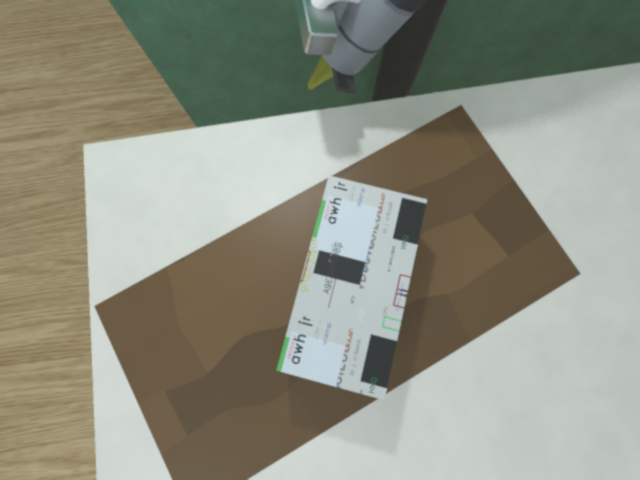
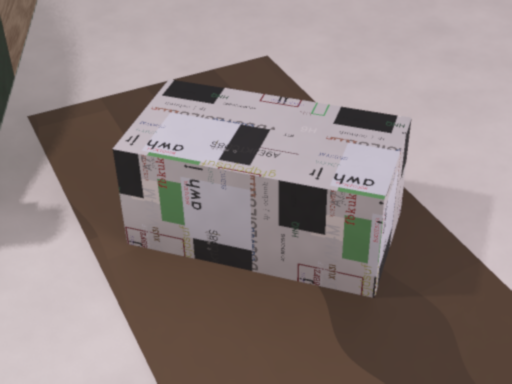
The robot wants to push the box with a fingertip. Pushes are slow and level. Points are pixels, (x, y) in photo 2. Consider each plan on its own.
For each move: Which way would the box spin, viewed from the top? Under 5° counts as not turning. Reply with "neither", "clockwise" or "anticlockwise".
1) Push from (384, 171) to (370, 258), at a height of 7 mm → clockwise
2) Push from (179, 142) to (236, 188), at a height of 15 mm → anticlockwise
